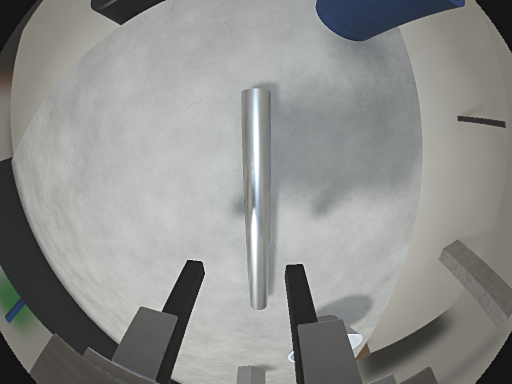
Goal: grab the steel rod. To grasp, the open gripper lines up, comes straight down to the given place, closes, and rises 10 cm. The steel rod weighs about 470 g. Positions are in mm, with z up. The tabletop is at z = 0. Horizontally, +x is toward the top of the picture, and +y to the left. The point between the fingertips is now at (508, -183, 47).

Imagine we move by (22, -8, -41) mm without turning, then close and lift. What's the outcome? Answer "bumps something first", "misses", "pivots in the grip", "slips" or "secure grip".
secure grip

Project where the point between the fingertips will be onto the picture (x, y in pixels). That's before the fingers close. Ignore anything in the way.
(257, 212)

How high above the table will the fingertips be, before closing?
6 mm

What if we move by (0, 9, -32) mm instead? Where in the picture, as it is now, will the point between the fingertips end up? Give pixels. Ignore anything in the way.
(235, 242)

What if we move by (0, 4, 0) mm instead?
(238, 269)

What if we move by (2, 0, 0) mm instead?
(243, 267)

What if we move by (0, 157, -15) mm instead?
(94, 235)
